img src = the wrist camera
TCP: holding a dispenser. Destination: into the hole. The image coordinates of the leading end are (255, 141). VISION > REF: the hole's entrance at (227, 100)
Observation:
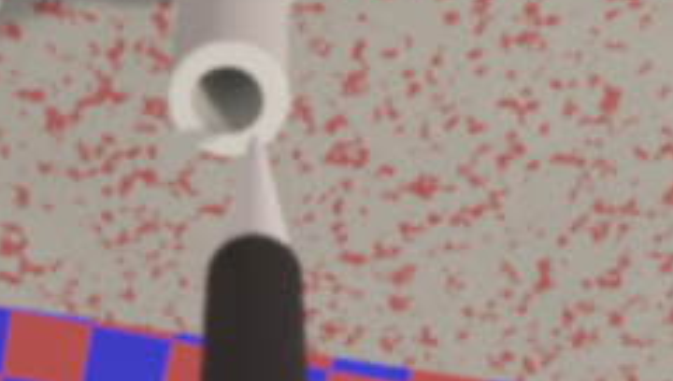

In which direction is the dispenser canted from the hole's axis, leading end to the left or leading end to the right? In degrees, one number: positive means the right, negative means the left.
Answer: 0
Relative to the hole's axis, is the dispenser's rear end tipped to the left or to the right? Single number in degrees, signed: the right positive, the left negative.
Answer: 0
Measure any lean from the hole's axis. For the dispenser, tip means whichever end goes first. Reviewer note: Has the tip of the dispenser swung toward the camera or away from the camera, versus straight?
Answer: The tip has swung 6° away from the camera.
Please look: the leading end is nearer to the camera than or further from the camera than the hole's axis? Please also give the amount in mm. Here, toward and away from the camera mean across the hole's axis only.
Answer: Further, 3 mm
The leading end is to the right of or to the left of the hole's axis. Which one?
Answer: Right
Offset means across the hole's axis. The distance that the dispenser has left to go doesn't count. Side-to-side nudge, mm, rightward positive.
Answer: -4 mm
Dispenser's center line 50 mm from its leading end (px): (254, 310)
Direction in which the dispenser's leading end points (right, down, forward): [0.00, -0.56, 0.83]
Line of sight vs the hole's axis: 25 deg
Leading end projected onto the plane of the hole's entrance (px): (255, 120)
